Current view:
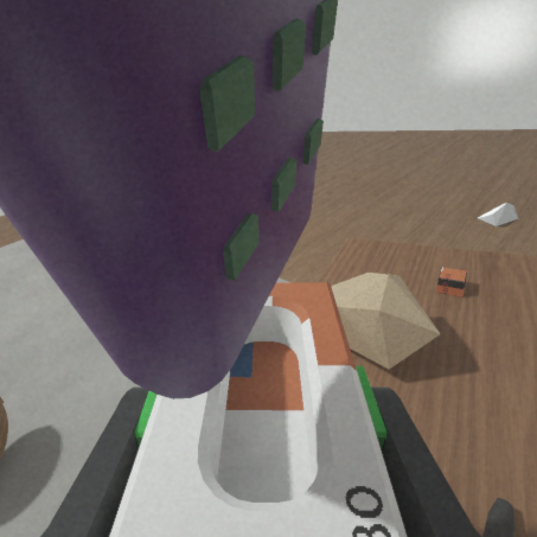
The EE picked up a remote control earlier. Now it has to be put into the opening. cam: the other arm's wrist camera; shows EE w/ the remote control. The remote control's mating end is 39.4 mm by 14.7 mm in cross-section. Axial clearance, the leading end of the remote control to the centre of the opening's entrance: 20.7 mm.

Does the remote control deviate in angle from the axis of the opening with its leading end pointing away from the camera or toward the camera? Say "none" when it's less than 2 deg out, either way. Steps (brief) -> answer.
If it were straight, the remote control would be seen about 59° from end-on
It's seen about 41° from end-on
Its rear end leans 59 - 41 = 18° toward the camera, so its leading end points away from the camera
=> Away

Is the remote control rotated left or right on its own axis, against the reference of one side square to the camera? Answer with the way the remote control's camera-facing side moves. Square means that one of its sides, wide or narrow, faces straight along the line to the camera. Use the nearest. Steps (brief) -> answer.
Across its leading end, its midline runs from (197, 258) to (268, 282)
Square to the camera, that would run from (191, 275) to (271, 264)
So it's rolled about 33° left
=> Left

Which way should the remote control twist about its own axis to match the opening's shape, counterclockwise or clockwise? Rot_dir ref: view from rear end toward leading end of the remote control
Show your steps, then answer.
Across its leading end, its midline runs from (197, 258) to (268, 282)
Matched to the opening, that would run from (191, 270) to (271, 269)
So it's rolled about 23° clockwise
=> Counterclockwise
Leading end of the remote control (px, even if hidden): (231, 270)
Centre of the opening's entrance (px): (265, 368)
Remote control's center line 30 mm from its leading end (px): (201, 32)
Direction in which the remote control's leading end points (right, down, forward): [0.02, 0.69, 0.72]
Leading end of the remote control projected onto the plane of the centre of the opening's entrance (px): (236, 369)
